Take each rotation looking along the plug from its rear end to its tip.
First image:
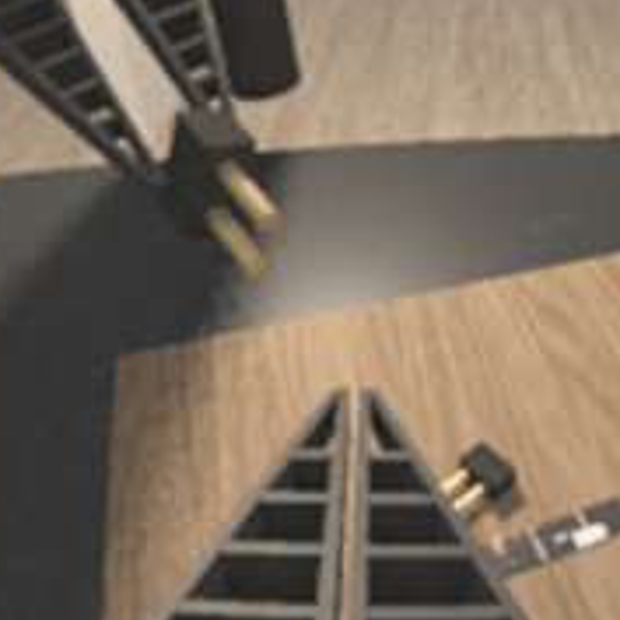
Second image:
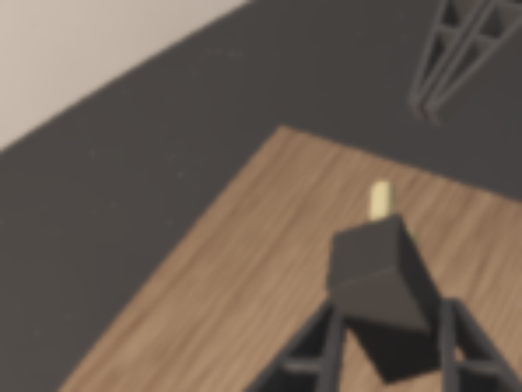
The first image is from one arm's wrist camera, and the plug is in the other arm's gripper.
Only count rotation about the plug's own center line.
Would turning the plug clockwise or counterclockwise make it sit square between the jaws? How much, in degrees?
Clockwise, 23°
